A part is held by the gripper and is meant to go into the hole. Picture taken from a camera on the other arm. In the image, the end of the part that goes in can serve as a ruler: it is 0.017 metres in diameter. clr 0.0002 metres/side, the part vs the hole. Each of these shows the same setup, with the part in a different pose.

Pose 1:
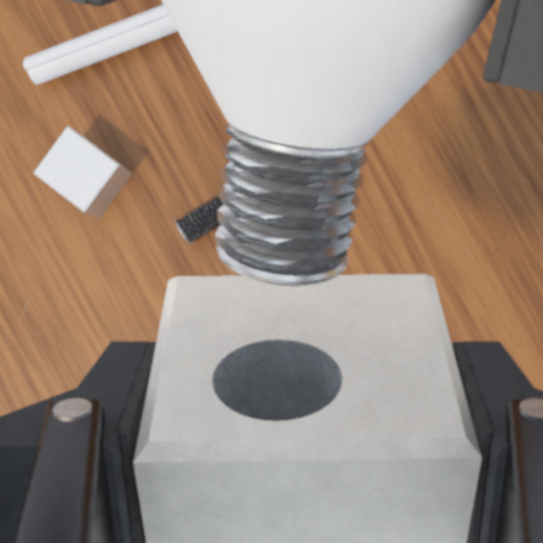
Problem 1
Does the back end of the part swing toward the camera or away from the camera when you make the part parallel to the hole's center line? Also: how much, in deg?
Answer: 6° toward

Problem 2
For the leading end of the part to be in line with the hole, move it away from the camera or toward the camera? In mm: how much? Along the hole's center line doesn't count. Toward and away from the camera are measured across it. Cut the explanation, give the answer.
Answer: 2.9 mm toward

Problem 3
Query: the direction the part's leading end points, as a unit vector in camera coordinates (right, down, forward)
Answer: [-0.14, 0.84, 0.52]

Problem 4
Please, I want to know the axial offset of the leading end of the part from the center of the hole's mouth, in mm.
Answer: 16.9

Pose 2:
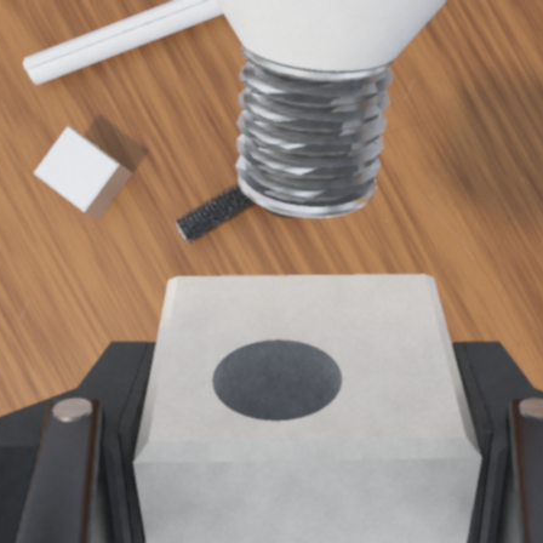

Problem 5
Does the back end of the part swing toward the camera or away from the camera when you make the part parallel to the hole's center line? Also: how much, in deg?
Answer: 1° away

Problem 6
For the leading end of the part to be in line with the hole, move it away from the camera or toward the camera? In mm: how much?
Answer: 3.7 mm toward

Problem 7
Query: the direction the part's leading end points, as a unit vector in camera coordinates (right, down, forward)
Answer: [-0.08, 0.78, 0.62]

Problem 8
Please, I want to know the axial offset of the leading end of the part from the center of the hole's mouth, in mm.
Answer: 26.2

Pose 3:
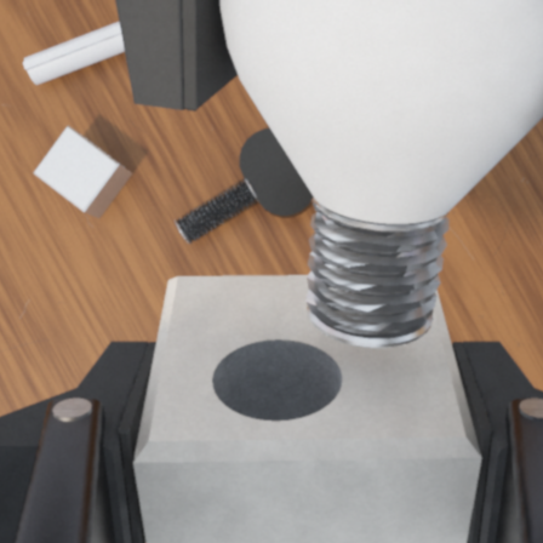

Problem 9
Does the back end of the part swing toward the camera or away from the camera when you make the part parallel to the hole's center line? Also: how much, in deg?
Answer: 4° toward

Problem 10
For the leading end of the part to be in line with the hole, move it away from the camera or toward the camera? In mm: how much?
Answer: 2.8 mm toward

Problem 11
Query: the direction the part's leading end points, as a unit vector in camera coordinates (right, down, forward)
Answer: [-0.06, 0.84, 0.55]

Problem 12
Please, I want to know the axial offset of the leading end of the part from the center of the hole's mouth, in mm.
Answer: 8.3

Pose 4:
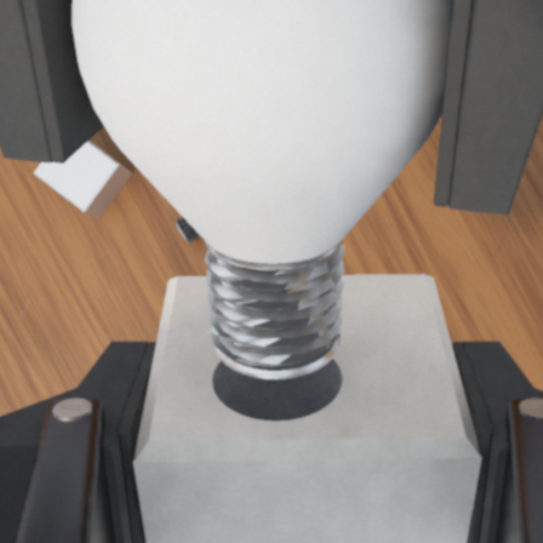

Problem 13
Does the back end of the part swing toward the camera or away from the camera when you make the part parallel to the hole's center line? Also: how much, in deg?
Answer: 0°

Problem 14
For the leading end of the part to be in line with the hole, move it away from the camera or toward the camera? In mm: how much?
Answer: 0.0 mm

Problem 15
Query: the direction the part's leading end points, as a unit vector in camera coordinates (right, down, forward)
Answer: [0.00, 0.80, 0.61]

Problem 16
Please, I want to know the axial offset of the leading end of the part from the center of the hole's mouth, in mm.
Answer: 5.9

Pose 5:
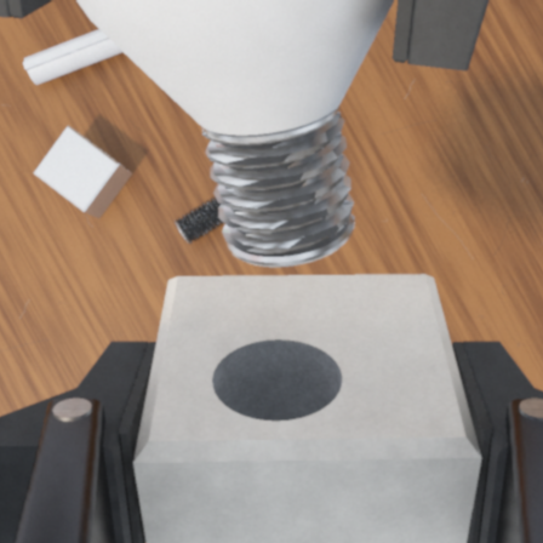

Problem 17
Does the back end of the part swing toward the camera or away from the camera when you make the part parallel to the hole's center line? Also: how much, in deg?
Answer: 2° toward

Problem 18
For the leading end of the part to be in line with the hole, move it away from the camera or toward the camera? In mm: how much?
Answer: 6.6 mm toward

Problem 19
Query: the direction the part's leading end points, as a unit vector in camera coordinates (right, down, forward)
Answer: [0.13, 0.81, 0.58]

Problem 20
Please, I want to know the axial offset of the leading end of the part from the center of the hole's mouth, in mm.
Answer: 17.8
